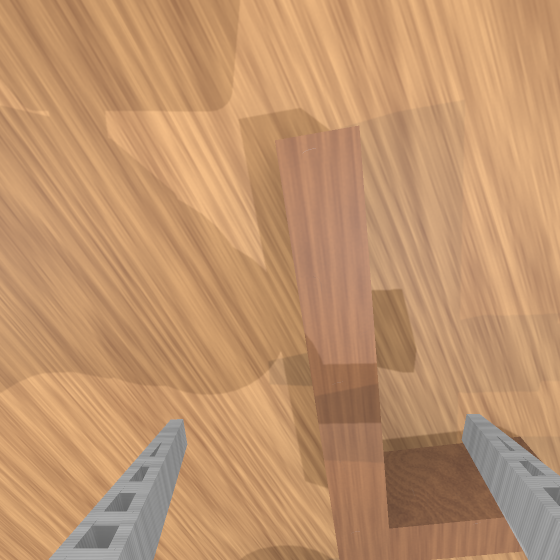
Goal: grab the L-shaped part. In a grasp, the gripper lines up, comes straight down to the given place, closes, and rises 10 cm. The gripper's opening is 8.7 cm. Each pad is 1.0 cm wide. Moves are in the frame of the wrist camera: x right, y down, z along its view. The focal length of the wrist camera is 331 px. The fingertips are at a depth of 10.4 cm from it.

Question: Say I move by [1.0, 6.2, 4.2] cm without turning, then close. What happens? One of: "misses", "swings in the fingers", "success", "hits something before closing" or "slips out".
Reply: misses
